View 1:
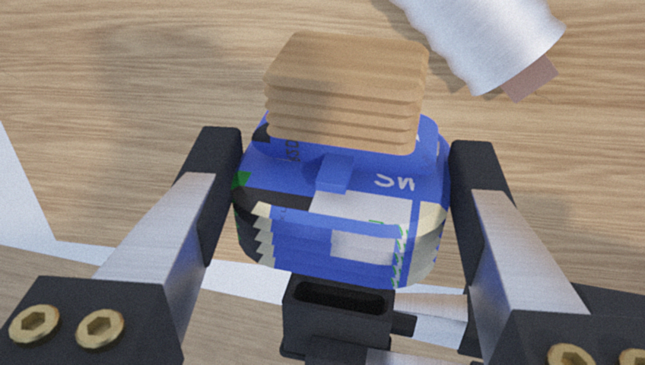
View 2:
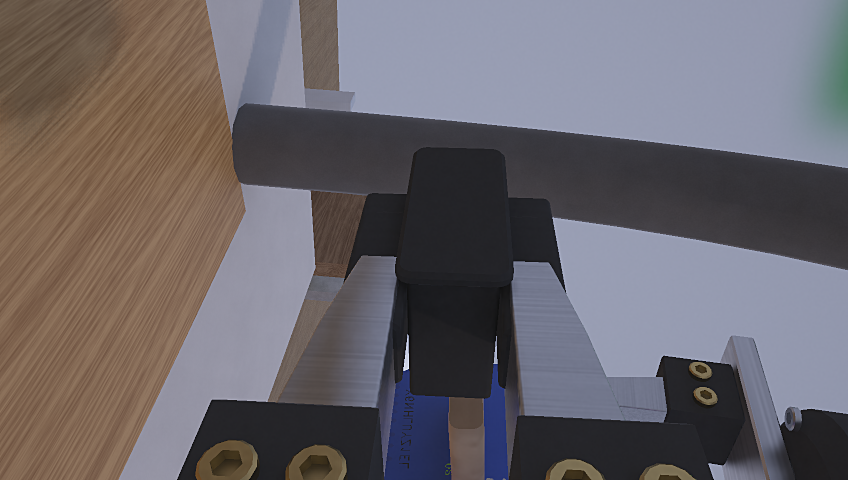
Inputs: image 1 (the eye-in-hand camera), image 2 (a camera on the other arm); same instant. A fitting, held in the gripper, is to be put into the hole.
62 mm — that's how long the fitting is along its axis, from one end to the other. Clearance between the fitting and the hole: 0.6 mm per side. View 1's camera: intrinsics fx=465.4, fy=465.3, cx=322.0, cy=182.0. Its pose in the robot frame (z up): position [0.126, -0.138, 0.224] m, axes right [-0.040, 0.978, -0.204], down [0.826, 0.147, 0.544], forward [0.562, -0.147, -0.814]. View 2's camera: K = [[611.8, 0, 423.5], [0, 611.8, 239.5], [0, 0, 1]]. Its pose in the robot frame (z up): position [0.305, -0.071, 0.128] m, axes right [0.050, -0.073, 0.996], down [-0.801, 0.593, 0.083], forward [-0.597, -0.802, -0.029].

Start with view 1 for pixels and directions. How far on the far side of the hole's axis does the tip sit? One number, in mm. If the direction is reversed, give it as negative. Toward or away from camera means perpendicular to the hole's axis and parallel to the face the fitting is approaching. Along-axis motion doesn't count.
-2.7
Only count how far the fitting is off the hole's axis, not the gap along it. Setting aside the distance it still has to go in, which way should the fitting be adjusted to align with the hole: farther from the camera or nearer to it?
Farther
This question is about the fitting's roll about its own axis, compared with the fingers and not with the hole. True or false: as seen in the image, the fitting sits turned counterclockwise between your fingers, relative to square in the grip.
False
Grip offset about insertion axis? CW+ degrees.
+9°
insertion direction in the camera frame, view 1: [-0.02, 0.80, 0.60]
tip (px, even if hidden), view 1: (339, 271)
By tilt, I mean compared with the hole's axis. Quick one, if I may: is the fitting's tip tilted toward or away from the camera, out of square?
Away
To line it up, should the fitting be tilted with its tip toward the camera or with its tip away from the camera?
Tilt it 3° with its tip toward the camera.
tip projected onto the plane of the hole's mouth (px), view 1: (337, 302)
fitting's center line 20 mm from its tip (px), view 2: (468, 438)
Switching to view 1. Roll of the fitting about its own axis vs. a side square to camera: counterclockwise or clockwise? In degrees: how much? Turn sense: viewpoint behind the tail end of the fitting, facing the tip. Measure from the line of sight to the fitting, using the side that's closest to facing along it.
9° clockwise
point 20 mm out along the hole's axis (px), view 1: (342, 246)
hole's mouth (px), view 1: (339, 295)
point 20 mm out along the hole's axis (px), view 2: (450, 397)
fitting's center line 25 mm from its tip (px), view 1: (342, 204)
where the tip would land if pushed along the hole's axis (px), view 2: (468, 324)
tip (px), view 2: (465, 374)
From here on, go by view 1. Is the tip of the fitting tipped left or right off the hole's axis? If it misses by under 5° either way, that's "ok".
ok
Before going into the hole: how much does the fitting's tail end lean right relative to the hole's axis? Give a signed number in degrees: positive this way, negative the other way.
-1
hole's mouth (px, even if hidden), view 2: (452, 324)
